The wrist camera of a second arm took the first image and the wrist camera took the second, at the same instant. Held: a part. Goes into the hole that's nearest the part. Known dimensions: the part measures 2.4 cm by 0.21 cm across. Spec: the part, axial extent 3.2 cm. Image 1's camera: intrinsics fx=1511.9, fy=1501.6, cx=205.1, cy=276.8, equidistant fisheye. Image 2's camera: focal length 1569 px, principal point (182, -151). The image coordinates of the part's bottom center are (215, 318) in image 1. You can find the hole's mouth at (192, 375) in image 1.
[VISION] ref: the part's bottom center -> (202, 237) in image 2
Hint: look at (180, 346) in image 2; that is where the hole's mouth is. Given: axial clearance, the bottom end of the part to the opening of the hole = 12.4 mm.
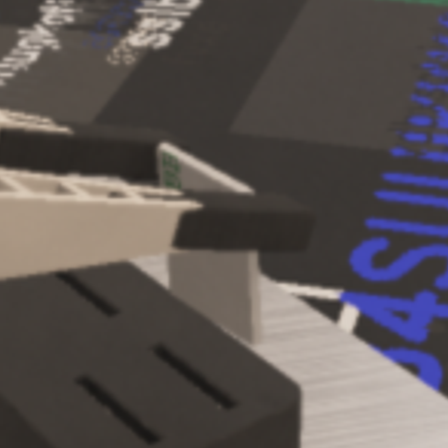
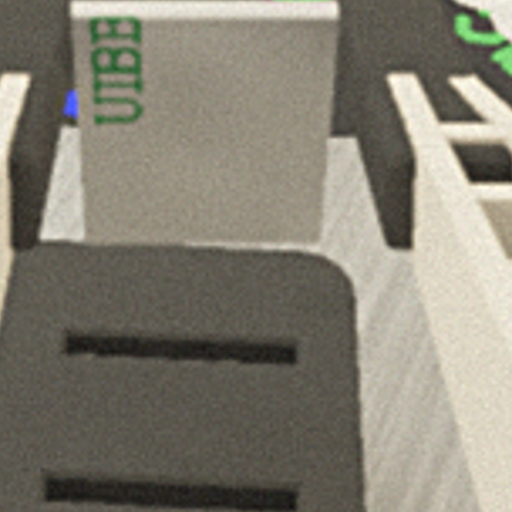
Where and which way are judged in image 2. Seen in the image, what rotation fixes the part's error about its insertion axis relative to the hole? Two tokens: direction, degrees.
clockwise 3
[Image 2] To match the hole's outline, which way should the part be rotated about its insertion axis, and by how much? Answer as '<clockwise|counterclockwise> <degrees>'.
clockwise 3
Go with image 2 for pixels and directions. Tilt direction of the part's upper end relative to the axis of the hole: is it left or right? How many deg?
0°
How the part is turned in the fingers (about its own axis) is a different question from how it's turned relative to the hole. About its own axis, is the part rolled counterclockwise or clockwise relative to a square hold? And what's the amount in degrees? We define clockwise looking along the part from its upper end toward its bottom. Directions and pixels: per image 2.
0°
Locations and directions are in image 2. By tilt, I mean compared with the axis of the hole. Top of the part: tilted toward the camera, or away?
Toward
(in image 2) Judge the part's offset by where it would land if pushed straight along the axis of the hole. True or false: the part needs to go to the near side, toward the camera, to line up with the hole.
True
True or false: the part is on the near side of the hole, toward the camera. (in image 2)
False
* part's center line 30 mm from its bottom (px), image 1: (204, 177)
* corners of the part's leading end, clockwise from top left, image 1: (170, 294), (178, 289), (262, 343), (253, 348)
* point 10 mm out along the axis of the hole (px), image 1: (192, 331)
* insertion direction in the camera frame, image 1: [0.01, 0.85, 0.53]
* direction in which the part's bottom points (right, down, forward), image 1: [0.06, 0.83, 0.56]
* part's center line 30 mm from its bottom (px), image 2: (205, 24)
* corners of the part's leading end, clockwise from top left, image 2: (86, 229), (318, 229), (320, 245), (85, 245)
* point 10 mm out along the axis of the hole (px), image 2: (181, 282)
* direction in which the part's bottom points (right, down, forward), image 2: [0.00, 0.80, 0.61]
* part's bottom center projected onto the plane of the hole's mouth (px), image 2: (201, 318)
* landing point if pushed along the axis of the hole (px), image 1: (215, 372)
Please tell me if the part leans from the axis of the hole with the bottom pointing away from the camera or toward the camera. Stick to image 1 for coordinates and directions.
away
